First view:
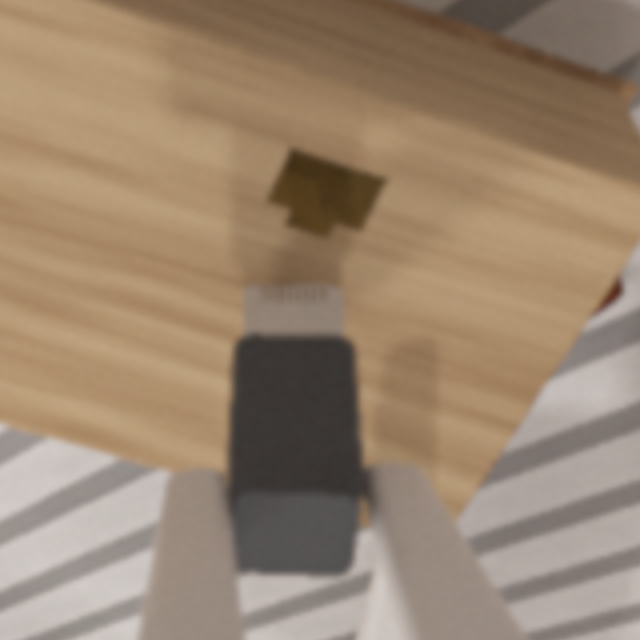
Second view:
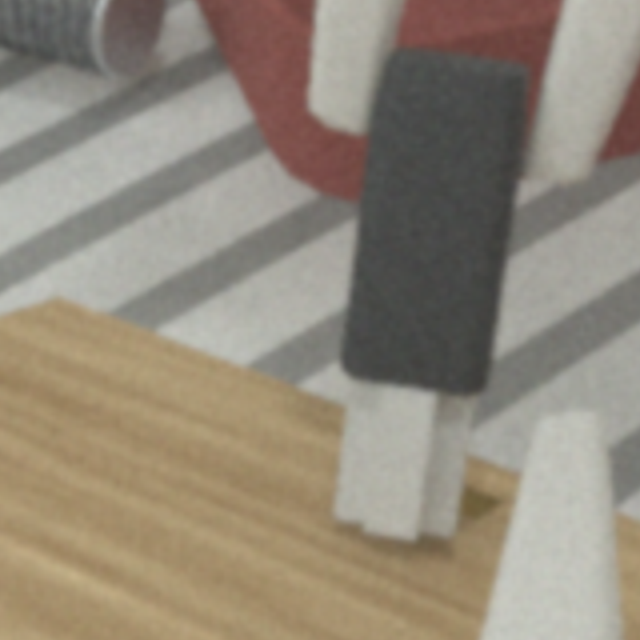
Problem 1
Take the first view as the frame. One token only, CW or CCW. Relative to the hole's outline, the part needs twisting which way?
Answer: CW

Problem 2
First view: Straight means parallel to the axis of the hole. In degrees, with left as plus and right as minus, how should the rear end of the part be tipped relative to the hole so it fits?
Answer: -3.9°

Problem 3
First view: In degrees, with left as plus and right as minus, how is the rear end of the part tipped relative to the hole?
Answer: +3.9°

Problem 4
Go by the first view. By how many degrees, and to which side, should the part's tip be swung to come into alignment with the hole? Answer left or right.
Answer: 3.9 degrees, left

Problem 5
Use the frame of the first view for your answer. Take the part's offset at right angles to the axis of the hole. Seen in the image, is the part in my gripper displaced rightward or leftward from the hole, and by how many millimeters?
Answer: Leftward, 6.4 mm

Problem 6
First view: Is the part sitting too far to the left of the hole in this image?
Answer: Yes

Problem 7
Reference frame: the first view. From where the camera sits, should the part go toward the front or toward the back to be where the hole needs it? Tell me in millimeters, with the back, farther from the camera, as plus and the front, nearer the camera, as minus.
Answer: -13.6 mm

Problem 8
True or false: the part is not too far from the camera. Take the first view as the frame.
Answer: False

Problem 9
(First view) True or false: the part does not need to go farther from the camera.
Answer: True

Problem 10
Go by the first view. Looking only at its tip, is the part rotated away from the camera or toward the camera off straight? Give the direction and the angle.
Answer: Away from the camera, 3.4°

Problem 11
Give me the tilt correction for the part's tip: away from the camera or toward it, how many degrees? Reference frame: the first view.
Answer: Toward the camera, 3.4°
